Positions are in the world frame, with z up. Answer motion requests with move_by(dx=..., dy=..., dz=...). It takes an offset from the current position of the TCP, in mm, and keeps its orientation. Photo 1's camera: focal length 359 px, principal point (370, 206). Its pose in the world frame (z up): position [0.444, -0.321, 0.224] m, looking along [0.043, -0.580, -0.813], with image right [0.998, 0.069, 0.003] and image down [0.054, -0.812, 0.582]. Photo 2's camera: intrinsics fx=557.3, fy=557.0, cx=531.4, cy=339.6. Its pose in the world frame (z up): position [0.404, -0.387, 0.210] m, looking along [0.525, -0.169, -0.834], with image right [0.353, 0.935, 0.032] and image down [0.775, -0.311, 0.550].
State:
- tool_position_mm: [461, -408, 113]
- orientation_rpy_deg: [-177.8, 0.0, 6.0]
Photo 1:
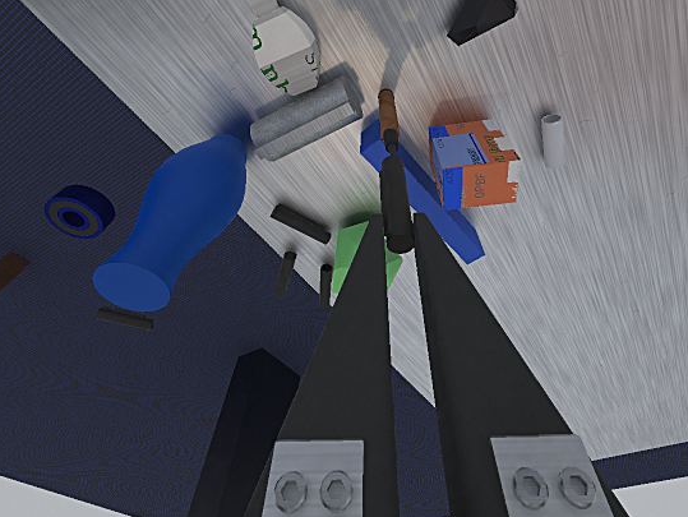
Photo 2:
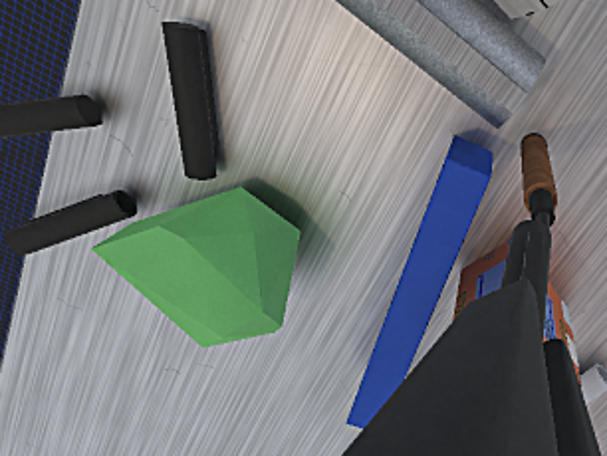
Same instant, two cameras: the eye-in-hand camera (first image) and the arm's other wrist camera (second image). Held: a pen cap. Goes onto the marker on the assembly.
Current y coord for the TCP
-408
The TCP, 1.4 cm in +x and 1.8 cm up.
move_by(dx=14, dy=0, dz=18)
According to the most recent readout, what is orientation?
[-177.8, 0.0, 6.0]
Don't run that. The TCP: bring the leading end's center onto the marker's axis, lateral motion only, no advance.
move_by(dx=0, dy=4, dz=0)
